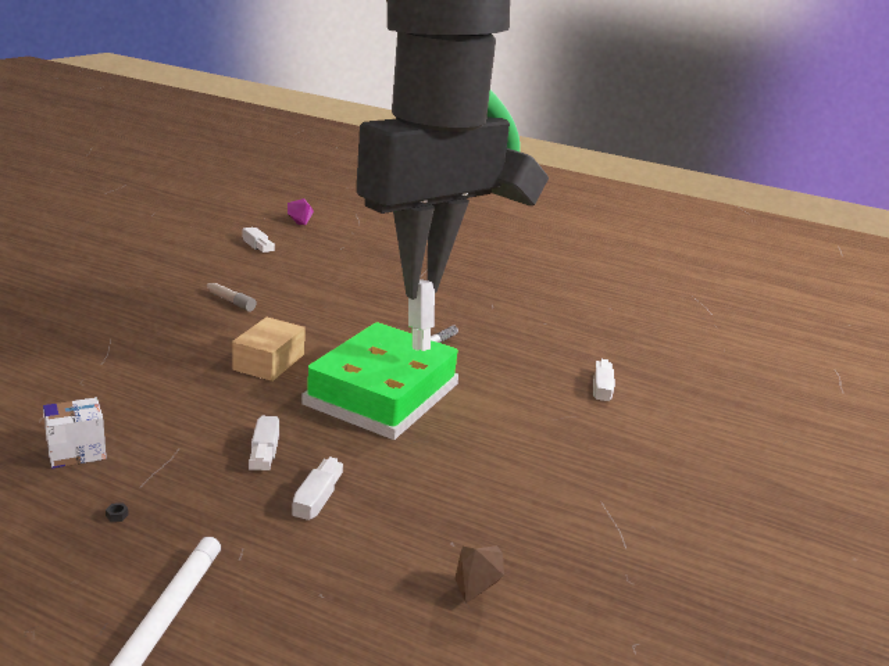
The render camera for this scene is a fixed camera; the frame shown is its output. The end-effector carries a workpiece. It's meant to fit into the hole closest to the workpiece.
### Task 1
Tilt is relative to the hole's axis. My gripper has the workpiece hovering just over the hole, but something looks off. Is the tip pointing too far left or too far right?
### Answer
Too far right.
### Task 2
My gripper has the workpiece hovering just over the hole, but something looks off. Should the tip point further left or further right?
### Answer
Further left.
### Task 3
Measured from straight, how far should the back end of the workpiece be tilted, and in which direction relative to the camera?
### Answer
10°, toward the camera
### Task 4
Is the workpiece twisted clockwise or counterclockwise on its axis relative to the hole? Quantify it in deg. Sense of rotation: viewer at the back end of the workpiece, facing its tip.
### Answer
Hard to tell from this view: somewhere between 24° clockwise and 14° counterclockwise. A closer look or another angle would help.
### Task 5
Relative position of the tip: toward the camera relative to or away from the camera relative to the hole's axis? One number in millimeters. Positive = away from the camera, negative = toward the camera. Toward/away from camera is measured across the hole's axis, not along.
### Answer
1.9
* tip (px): [421, 348]
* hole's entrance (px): [418, 364]
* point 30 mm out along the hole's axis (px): [422, 325]
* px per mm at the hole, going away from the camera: 0.7
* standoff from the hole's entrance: 11.9 mm
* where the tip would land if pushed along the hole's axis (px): [419, 363]
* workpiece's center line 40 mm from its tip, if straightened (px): [426, 293]
